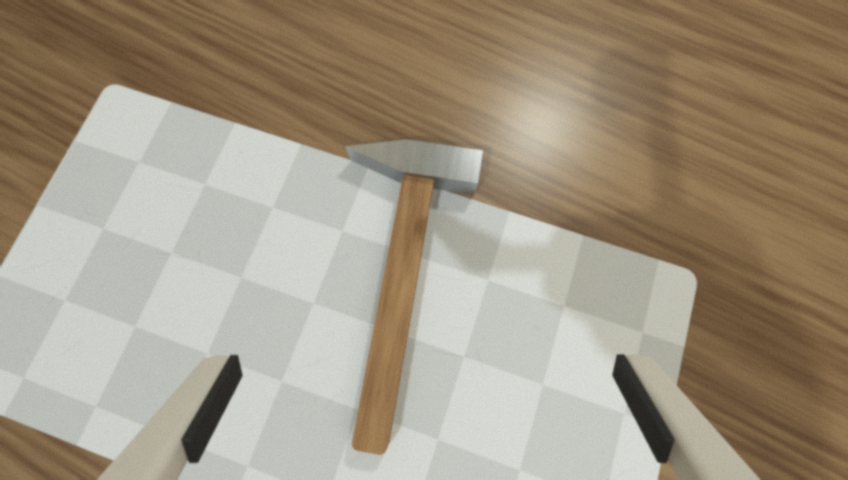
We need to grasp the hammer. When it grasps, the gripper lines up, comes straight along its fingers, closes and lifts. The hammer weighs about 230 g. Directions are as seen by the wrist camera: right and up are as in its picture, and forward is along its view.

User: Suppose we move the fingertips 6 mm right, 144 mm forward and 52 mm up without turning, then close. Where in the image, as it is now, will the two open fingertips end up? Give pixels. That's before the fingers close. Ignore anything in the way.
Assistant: [351, 206] and [519, 205]

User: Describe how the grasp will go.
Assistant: It's held firmly, and lifts cleanly.
